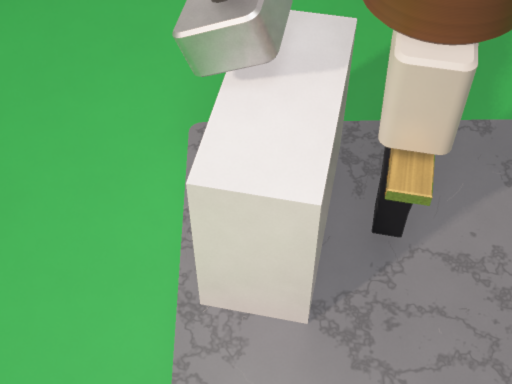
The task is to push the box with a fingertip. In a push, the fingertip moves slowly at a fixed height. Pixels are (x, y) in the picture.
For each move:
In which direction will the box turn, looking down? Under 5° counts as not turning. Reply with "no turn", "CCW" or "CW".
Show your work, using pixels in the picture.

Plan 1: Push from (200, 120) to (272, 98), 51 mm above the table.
Center of mass: (278, 161)
Looking along the push, its line passes 38 mm left of the center of mass.
Pushing on the left turns it clockwise.
Answer: CW
